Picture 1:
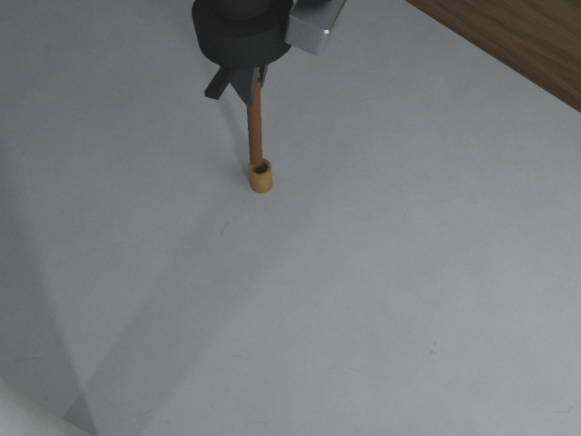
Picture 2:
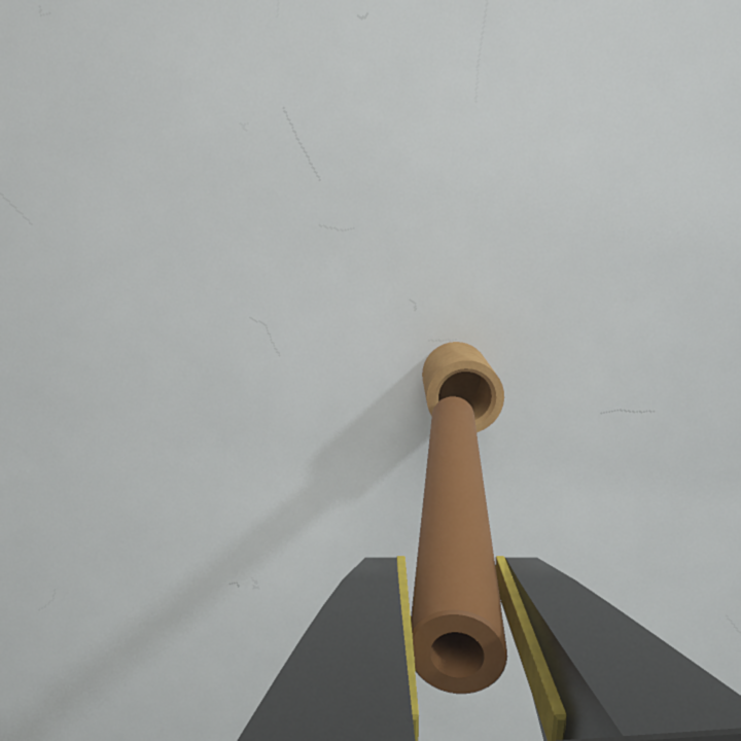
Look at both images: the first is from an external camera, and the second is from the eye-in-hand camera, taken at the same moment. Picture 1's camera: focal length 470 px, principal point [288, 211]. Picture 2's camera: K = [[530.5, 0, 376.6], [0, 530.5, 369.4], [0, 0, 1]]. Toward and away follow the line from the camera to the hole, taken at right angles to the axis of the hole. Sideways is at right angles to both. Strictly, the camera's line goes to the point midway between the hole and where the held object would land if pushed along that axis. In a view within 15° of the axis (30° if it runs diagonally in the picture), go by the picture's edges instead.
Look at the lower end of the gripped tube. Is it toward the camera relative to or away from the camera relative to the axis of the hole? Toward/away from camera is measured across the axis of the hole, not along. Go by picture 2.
Away

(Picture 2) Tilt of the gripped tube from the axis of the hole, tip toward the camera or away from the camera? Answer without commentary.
Away

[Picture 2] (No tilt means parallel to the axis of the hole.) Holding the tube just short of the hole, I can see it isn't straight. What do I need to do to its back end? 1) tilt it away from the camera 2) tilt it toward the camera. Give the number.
1

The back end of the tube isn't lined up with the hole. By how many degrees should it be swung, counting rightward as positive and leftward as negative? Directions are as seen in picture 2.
+5°
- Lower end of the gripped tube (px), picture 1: [256, 160]
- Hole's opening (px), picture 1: [259, 166]
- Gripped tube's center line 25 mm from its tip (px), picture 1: [255, 142]
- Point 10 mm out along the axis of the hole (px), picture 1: [258, 160]
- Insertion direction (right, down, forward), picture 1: [0.03, 0.57, 0.82]
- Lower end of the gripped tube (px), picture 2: [452, 416]
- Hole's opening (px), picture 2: [465, 398]
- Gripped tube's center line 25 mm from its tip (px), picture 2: [453, 447]
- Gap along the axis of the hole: 3 mm
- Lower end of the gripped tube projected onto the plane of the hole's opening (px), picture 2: [451, 413]
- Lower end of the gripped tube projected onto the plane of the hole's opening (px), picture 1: [256, 162]
